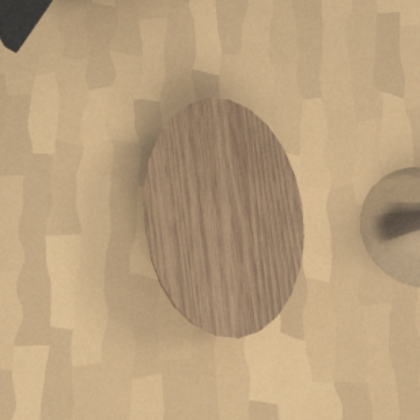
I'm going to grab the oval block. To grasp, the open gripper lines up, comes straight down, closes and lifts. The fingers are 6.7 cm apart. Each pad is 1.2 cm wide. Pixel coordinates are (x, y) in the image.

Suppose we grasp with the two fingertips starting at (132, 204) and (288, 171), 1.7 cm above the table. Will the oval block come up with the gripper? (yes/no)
yes
